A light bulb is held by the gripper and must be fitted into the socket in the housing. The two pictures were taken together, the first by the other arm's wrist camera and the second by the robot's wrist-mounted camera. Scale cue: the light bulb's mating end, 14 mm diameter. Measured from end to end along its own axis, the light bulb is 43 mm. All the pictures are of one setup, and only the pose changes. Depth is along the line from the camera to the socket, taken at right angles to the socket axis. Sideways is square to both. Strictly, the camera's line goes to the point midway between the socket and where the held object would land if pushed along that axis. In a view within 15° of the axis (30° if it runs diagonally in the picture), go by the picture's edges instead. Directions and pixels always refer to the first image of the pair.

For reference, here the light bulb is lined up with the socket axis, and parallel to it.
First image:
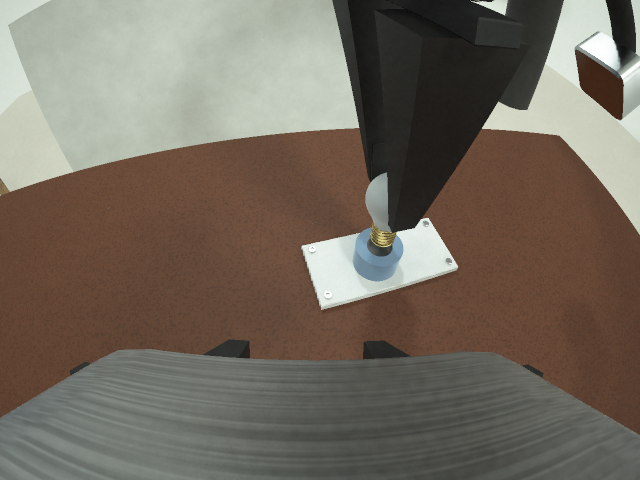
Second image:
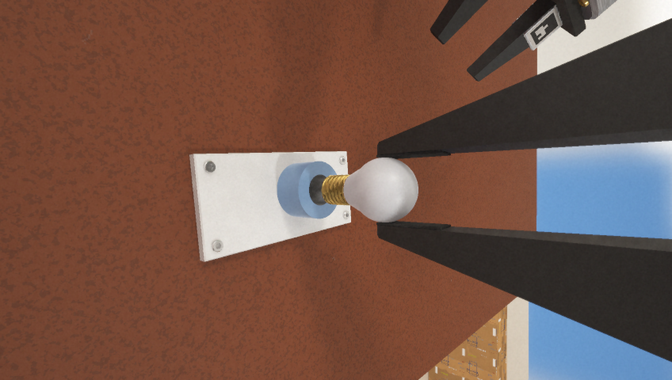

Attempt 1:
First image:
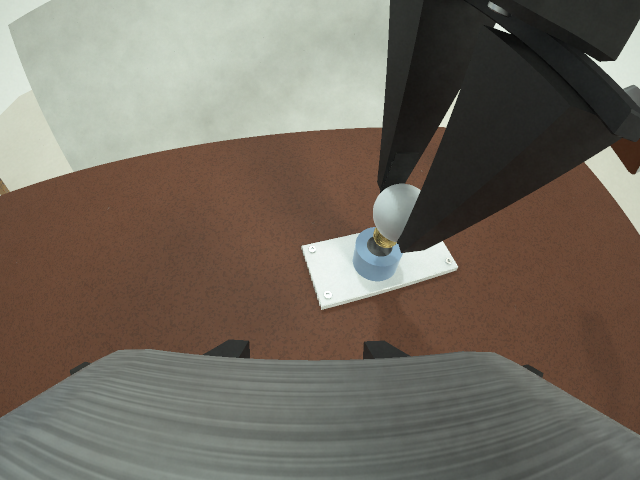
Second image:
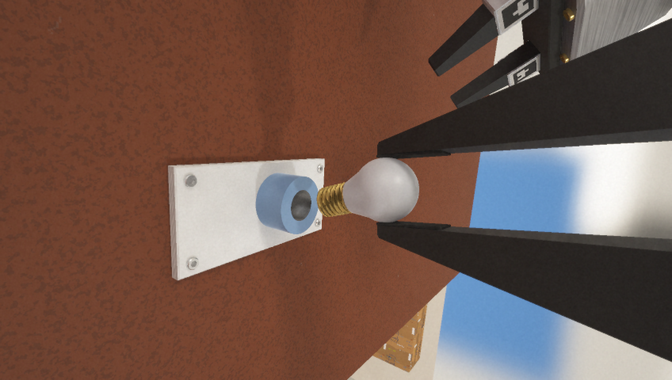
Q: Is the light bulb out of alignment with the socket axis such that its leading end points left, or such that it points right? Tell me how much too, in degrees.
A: left, 8°

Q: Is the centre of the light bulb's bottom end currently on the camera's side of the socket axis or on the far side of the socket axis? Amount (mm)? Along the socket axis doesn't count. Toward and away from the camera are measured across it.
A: camera's side, 3.2 mm

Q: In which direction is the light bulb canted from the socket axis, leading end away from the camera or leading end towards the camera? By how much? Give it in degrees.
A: away, 17°
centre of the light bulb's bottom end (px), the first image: x=385, y=236
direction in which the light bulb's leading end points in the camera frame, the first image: [-0.06, 0.33, 0.94]

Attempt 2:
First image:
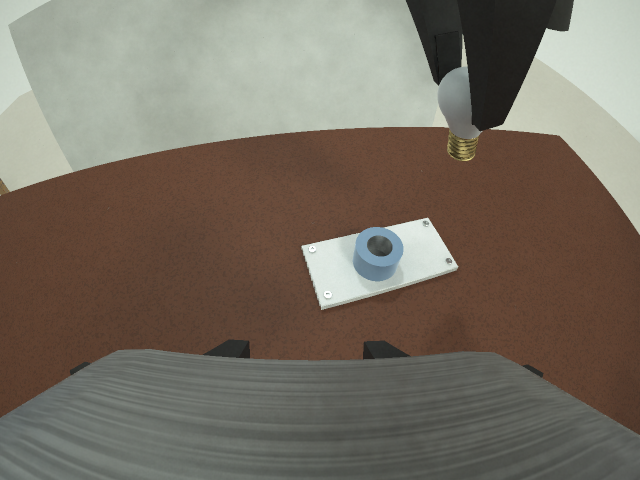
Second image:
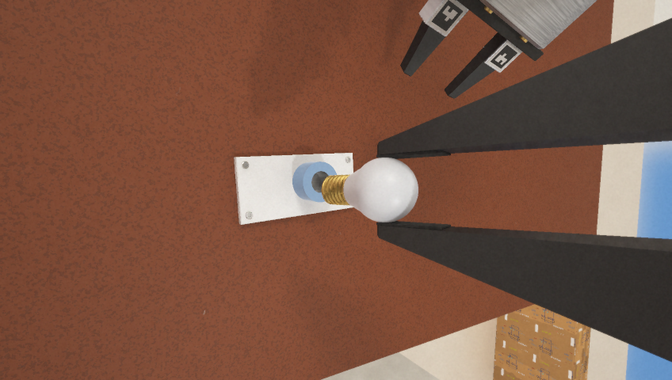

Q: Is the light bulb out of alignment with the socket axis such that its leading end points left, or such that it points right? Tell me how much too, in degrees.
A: right, 9°

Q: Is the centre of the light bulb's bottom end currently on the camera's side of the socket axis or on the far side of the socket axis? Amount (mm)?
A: far side, 20.5 mm

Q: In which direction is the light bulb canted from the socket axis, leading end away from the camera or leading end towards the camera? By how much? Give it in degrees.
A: away, 10°
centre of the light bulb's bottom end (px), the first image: x=460, y=152
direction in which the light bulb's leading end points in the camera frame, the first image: [0.20, 0.52, 0.83]

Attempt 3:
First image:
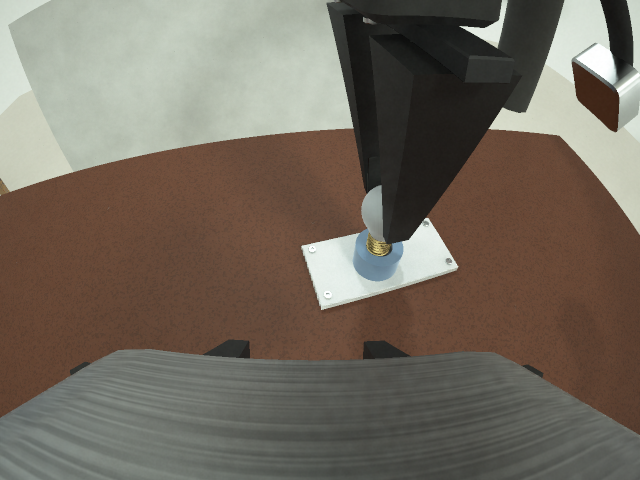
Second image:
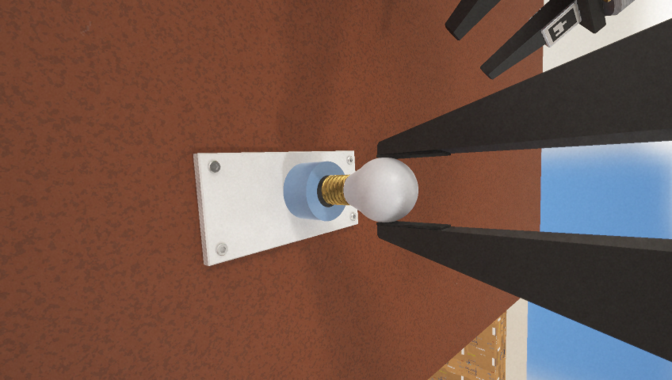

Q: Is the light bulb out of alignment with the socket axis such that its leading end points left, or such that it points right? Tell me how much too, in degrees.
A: 0°

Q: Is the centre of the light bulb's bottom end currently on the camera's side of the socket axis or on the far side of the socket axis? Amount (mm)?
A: camera's side, 1.2 mm

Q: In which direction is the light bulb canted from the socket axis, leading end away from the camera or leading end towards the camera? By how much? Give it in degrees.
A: away, 1°
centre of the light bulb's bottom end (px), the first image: x=377, y=246
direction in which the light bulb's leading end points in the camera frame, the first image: [-0.02, 0.60, 0.80]

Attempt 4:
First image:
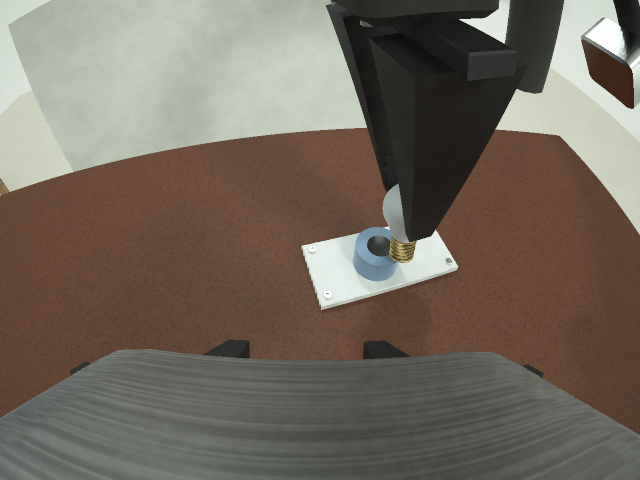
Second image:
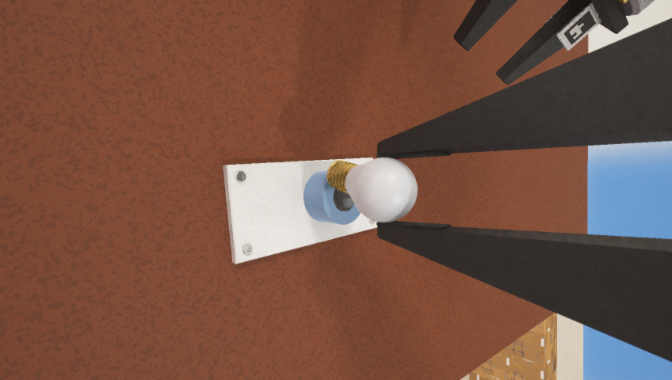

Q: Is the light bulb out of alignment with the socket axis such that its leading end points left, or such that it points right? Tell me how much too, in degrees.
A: right, 8°

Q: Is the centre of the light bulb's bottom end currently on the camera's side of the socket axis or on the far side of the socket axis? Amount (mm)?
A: camera's side, 4.7 mm

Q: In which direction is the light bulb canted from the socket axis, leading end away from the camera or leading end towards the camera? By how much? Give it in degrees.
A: towards, 13°
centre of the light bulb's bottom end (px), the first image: x=401, y=255
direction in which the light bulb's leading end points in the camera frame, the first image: [0.02, 0.79, 0.61]
